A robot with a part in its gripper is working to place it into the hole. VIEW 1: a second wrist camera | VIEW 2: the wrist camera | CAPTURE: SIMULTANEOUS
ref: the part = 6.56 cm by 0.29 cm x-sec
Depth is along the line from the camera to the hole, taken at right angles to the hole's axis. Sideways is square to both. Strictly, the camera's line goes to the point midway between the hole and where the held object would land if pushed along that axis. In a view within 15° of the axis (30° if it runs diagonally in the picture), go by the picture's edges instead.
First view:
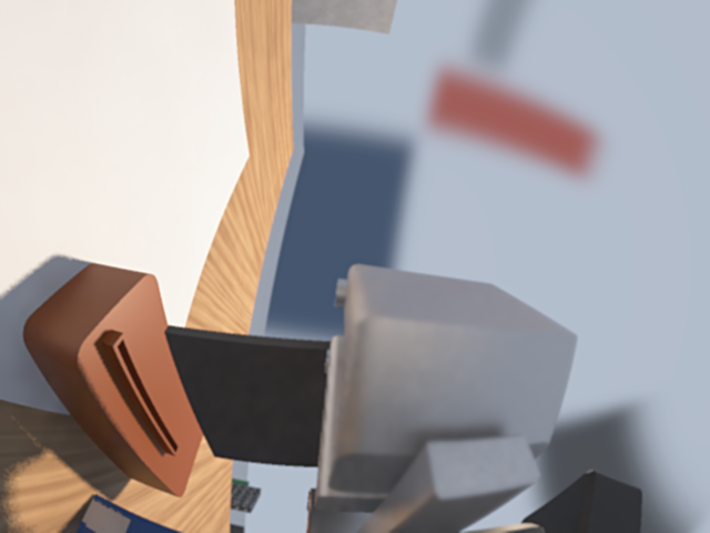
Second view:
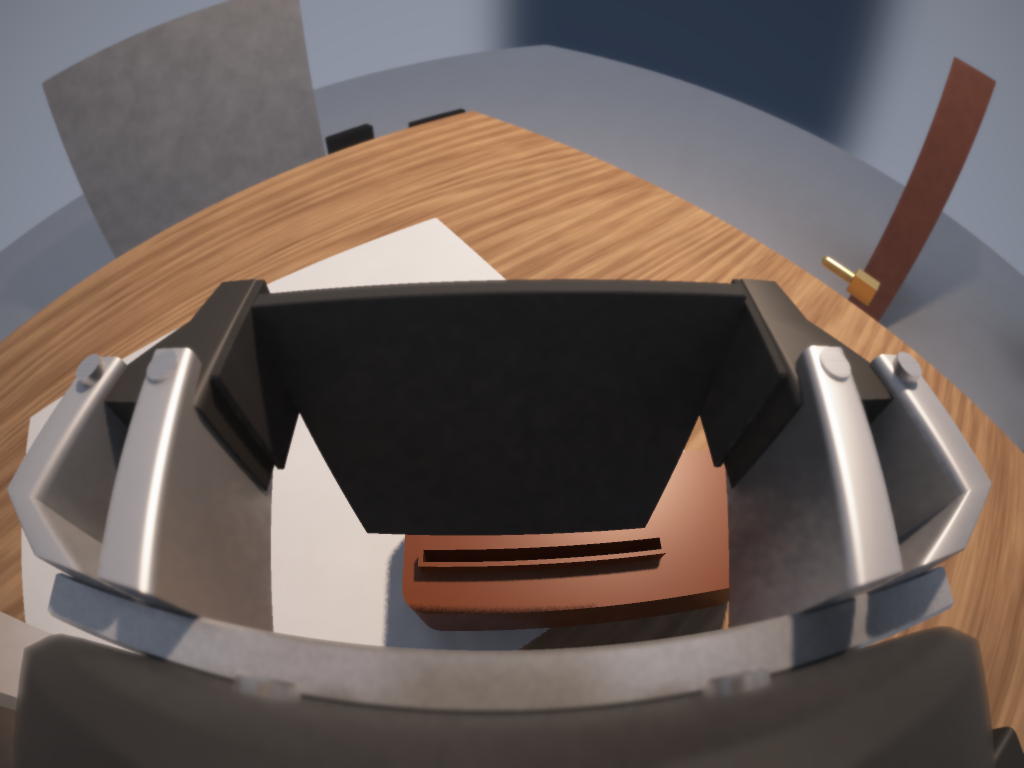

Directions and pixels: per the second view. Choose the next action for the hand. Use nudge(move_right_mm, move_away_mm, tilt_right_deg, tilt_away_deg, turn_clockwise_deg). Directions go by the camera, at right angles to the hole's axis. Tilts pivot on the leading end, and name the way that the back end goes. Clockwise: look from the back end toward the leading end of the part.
nudge(10.5, 2.4, 2, -4, -1)
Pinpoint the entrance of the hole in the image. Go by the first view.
[152, 408]
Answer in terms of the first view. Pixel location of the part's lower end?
[193, 407]
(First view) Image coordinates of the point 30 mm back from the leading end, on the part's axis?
[286, 419]
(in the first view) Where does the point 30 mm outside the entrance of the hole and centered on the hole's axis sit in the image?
[227, 430]
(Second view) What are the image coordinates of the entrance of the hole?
[545, 553]
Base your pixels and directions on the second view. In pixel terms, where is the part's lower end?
[505, 529]
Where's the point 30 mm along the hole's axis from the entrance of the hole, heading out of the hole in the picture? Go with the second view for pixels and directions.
[555, 509]
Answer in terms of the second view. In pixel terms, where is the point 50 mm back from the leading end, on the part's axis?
[499, 379]
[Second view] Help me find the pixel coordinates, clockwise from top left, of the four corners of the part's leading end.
[369, 522], [642, 517], [644, 528], [367, 533]
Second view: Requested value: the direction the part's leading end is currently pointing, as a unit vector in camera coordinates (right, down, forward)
[0.01, 0.69, 0.72]
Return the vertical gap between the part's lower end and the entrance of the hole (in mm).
20.3 mm
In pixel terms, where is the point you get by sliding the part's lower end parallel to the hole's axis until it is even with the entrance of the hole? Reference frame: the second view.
[505, 556]
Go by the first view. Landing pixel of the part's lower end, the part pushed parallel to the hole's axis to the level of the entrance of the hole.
[141, 391]
